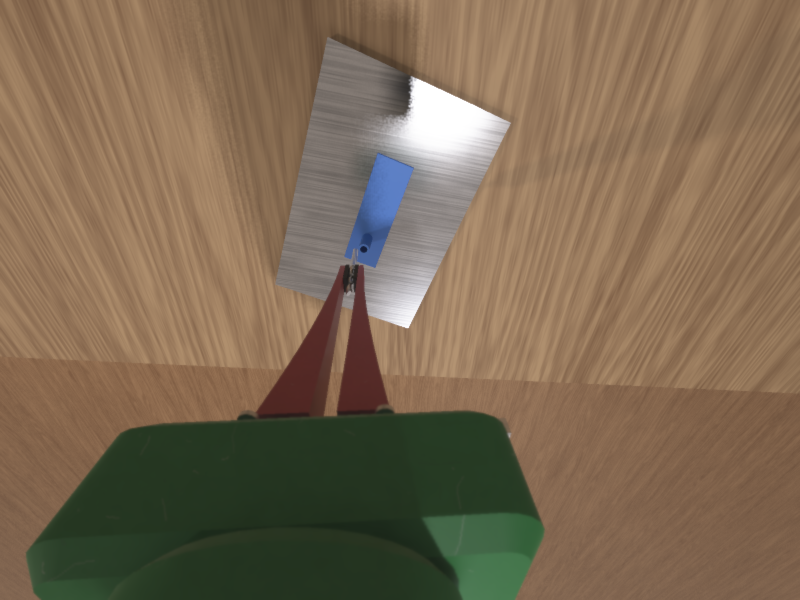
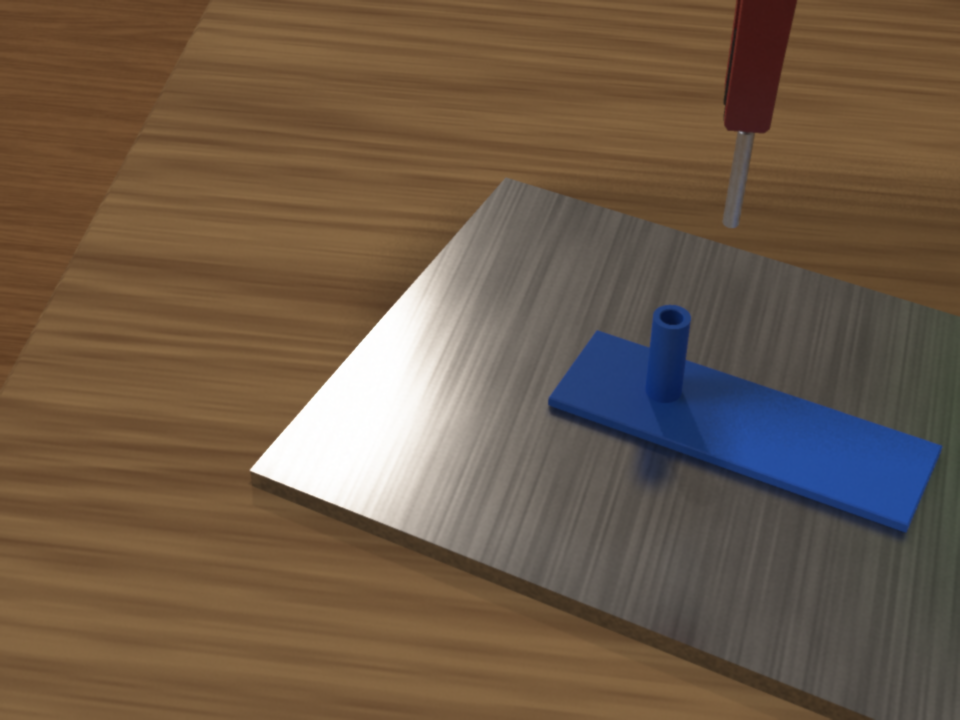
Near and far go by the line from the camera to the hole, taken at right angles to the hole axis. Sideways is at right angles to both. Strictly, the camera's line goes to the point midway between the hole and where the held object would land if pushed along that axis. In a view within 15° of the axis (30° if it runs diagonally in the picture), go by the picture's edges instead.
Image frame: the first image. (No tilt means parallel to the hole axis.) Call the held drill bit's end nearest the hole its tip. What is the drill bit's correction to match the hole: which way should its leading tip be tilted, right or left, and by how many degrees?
Right, 4.1 degrees
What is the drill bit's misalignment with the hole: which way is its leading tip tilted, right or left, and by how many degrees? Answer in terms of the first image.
Left, 4.1 degrees
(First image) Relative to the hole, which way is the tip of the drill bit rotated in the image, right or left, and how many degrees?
Left, 4.1 degrees
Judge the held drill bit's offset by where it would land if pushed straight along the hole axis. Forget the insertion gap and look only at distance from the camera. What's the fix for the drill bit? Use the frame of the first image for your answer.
Move it away from the camera.
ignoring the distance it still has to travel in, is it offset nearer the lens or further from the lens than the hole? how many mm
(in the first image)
nearer the lens, 9 mm
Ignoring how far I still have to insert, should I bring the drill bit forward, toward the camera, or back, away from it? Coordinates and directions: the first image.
I should bring it back.
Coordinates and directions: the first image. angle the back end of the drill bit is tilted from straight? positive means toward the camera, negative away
+2.5°
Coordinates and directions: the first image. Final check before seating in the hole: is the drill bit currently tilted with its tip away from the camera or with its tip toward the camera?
It is tilted with its tip 2.5° away from the camera.
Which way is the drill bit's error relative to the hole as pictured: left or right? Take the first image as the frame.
Left
